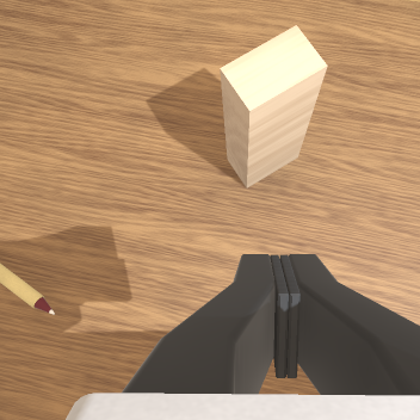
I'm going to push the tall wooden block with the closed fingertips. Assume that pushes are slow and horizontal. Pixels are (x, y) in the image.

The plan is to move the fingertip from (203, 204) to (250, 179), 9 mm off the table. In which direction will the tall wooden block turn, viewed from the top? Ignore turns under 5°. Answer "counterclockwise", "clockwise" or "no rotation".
counterclockwise

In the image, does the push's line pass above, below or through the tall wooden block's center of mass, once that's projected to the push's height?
Below it

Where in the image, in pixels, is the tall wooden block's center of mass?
(266, 122)

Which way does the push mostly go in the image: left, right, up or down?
right
